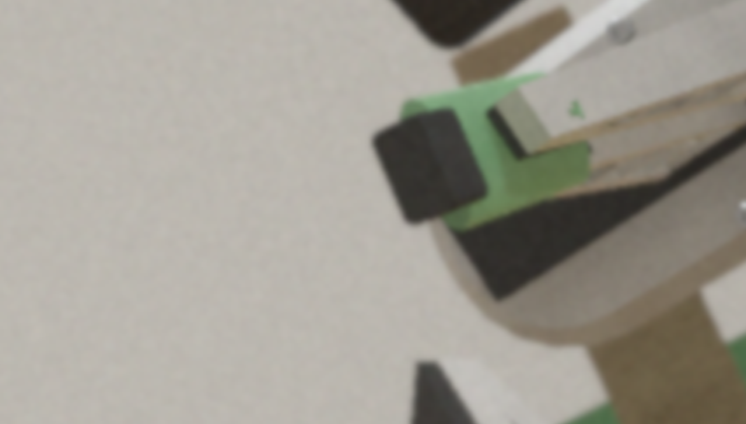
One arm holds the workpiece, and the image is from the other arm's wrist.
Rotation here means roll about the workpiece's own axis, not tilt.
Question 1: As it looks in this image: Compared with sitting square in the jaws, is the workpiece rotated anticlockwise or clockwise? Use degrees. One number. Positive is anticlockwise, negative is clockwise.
-11
